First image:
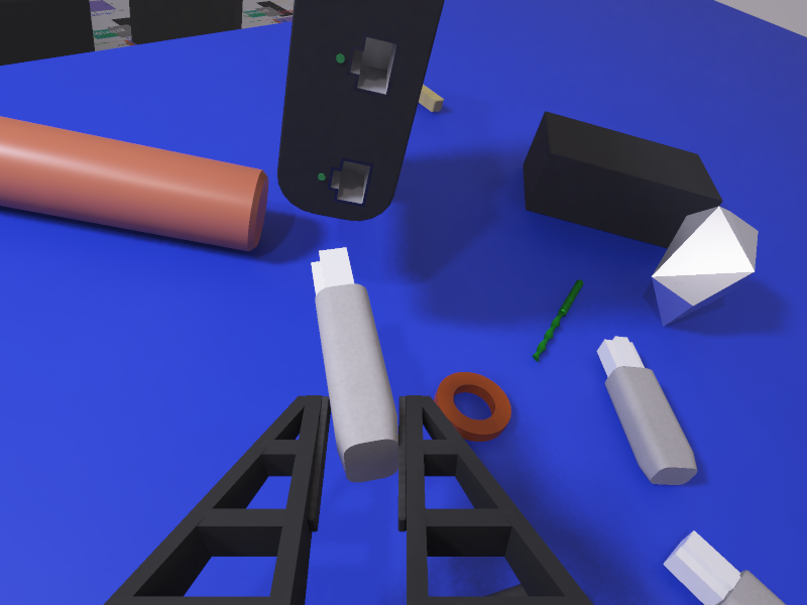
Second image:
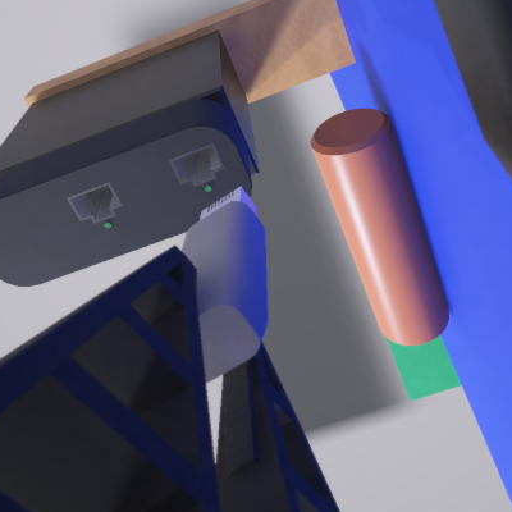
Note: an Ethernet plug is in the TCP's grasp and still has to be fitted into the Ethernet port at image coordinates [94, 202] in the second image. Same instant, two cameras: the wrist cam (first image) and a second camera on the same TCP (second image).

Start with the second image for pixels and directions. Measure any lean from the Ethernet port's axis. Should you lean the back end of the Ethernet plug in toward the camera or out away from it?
away

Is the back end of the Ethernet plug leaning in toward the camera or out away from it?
toward

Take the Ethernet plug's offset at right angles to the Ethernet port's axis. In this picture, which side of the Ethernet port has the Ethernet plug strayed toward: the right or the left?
It has strayed toward the right.

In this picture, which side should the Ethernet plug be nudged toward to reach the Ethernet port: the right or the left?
It should be nudged toward the left.

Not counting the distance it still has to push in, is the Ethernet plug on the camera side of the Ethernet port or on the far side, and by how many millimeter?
On the camera side, 20.1 mm.

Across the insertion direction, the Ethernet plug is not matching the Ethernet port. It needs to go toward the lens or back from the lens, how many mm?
Back from the lens, 20.1 mm.

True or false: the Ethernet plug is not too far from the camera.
True

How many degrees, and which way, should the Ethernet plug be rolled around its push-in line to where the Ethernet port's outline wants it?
13° clockwise.

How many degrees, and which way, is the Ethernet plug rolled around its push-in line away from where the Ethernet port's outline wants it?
13° counterclockwise.

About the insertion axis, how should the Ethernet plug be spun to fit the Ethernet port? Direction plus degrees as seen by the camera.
CW 13°

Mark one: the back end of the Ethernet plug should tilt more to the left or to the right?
right

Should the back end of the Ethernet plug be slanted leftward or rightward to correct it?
It should be slanted rightward.
